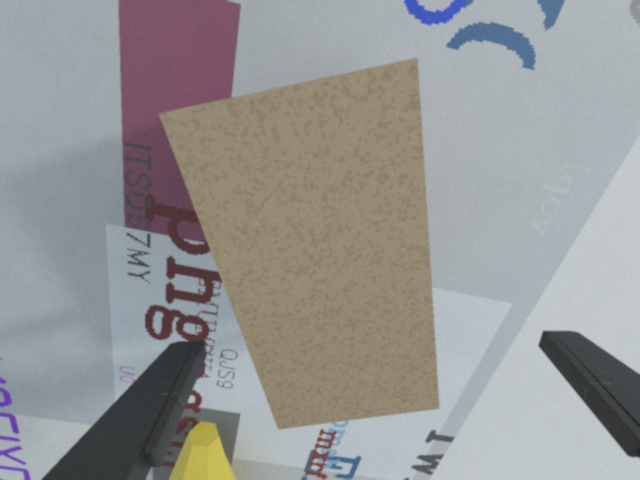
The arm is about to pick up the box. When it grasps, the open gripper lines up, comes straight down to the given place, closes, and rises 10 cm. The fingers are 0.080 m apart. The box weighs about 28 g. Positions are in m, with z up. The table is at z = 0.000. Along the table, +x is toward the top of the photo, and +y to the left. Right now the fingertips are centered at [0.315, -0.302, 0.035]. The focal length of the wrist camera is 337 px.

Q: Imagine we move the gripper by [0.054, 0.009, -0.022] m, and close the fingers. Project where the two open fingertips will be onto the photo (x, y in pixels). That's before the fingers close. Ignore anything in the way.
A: [163, 100] and [511, 85]

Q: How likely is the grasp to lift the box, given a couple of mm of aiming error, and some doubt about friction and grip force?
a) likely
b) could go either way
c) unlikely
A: b

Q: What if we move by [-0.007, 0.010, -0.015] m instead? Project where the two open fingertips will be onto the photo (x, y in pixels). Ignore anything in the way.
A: [191, 327] and [466, 319]
